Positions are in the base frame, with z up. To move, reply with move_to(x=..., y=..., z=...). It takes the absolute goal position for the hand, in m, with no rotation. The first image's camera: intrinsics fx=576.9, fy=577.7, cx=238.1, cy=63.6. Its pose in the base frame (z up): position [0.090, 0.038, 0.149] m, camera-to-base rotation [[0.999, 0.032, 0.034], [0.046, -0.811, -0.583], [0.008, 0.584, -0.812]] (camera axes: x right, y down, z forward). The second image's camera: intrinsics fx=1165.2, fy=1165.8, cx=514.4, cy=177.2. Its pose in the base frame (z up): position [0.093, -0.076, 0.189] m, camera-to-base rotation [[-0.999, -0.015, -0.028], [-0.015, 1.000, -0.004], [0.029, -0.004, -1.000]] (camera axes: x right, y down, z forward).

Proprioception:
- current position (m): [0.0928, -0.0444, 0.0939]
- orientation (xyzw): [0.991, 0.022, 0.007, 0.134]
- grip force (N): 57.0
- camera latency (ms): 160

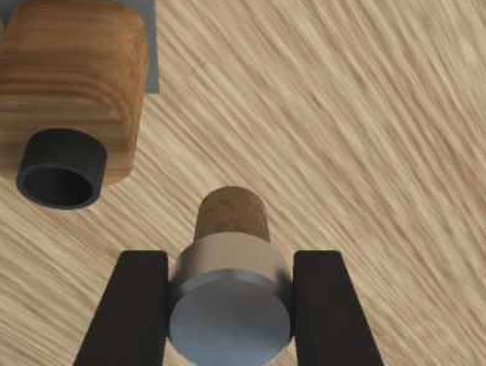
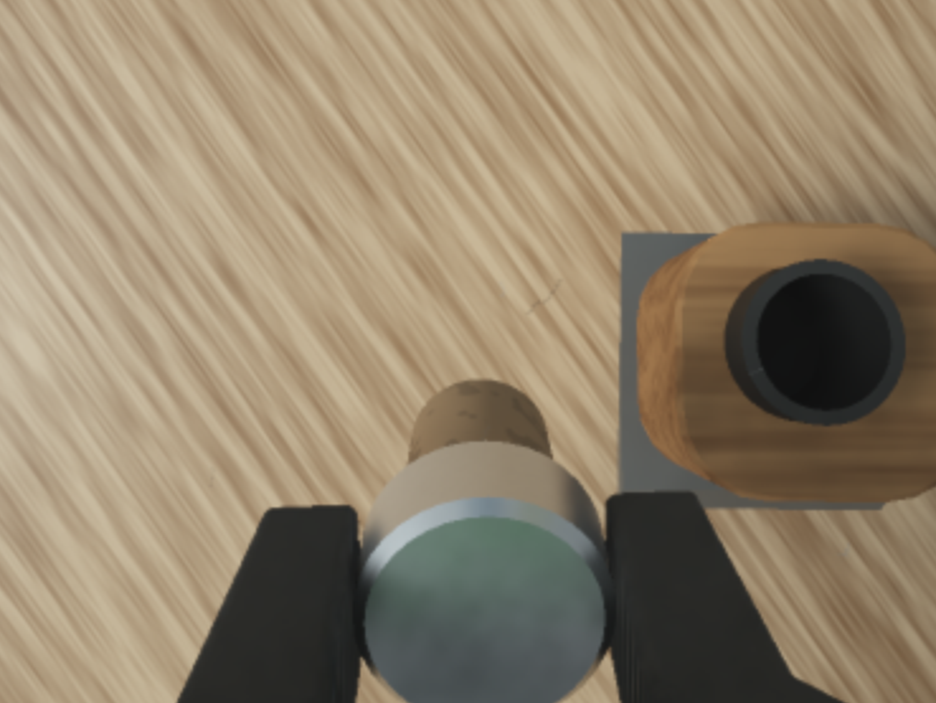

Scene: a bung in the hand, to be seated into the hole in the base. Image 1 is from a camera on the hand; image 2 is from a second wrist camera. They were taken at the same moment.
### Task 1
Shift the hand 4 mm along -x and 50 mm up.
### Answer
move_to(x=0.0888, y=-0.0444, z=0.1439)

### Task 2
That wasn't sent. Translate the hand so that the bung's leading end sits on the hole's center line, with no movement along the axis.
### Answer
move_to(x=0.0552, y=-0.0546, z=0.0923)
